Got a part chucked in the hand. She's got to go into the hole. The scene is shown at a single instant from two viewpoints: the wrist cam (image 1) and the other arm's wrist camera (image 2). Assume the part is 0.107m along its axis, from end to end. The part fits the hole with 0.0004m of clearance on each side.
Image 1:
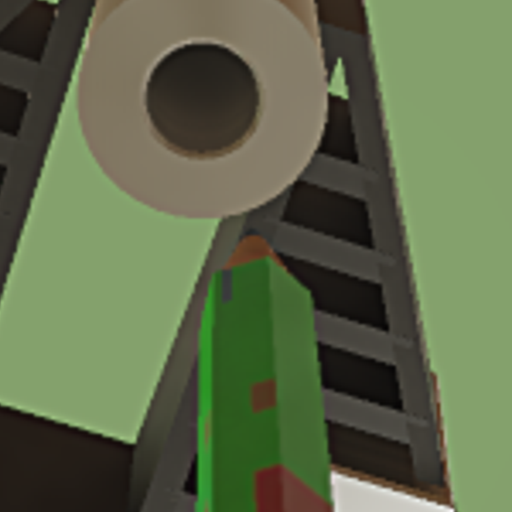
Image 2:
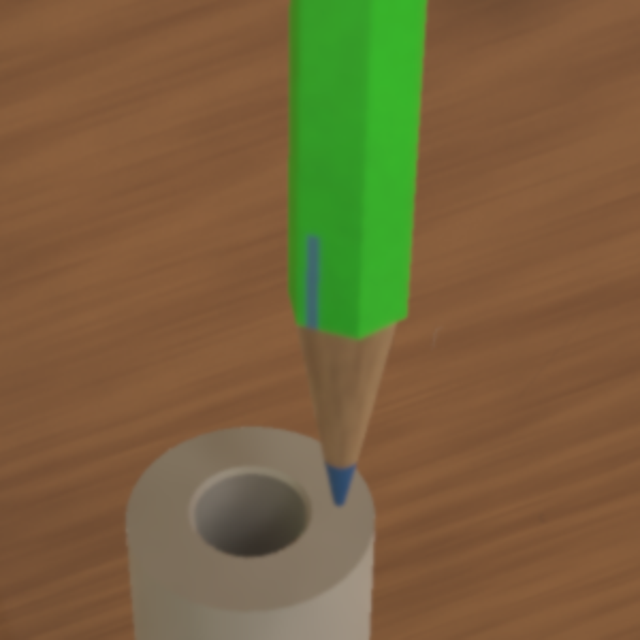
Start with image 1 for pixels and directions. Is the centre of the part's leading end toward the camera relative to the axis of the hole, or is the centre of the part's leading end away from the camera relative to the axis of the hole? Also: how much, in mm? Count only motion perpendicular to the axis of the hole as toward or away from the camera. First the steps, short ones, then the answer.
Image 1: leading end at (252, 232), hole at (202, 99)
Image 2: leading end at (339, 502), hole at (250, 509)
Let g be the gap along the axis, d the offset away from image 1's camera, and s the offset to the right in image 1
s ≈ 3.5 mm
In image 1 it looks 8.9 mm out along the axis: 0.27 g + 0.96 d - 0.04 s = 8.9
In image 2 it looks 0.3 mm out along the axis: 0.72 g - 0.66 d + 0.21 s = 0.3
Solving: g = 6.4 mm, d = 7.6 mm
Answer: Away, 7.6 mm
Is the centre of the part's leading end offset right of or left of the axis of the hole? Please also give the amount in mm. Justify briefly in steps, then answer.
Leading end at (252, 232), hole at (202, 99)
Gap along the axis ≈ 6.4 mm
Pushed straight in, it lands at (251, 203)
Its miss has a component of 49.7 px right
Scale that way ≈ 14.2 px/mm
Offset = 49.7 / 14.2 = 3.5 mm
Answer: Right, 3.5 mm
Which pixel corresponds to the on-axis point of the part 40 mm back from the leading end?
(263, 482)
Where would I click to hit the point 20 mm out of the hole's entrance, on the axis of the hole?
(198, 186)
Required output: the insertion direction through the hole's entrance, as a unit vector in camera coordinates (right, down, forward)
[0.00, -0.37, 0.93]
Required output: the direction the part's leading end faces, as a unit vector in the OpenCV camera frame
[-0.01, -0.37, 0.93]
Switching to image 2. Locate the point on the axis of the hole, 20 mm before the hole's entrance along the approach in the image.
(245, 265)
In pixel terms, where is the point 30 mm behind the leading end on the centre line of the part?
(354, 51)
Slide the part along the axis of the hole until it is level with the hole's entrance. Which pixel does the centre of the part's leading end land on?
(337, 577)
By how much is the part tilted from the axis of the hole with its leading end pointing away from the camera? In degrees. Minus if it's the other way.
0
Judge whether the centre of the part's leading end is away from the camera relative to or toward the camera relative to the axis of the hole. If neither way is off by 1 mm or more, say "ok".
Toward
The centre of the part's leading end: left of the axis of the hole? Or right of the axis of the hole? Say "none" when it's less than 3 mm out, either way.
Right
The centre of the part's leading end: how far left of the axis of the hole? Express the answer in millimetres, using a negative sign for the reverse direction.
-5.9
